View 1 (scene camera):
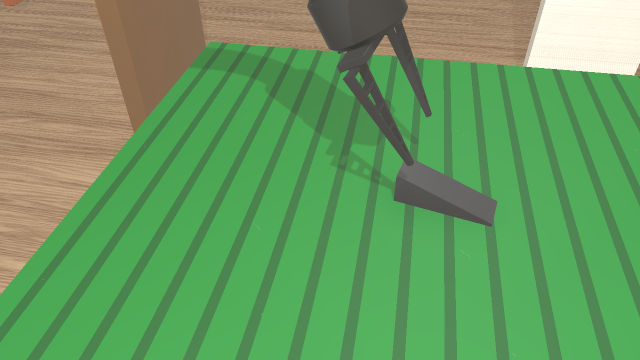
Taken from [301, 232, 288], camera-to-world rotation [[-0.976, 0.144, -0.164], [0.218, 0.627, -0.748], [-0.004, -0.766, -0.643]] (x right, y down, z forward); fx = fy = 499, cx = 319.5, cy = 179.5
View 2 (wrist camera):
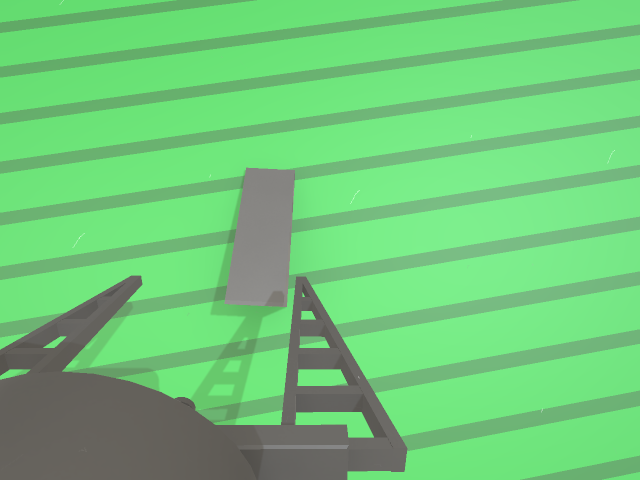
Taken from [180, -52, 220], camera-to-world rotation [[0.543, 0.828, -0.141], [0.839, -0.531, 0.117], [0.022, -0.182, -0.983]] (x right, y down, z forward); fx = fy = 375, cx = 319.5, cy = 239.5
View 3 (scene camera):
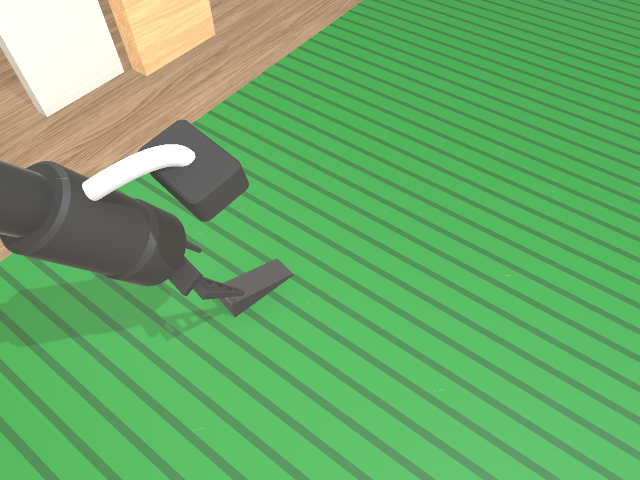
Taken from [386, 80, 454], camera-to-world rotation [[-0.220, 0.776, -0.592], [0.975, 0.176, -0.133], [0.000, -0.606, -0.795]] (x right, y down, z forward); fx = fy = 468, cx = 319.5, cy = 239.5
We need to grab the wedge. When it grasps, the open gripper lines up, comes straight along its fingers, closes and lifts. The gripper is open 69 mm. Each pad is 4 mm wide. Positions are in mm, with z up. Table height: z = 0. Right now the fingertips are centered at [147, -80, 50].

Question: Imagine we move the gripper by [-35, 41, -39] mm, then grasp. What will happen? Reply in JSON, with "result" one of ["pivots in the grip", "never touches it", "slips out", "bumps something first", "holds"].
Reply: {"result": "slips out"}
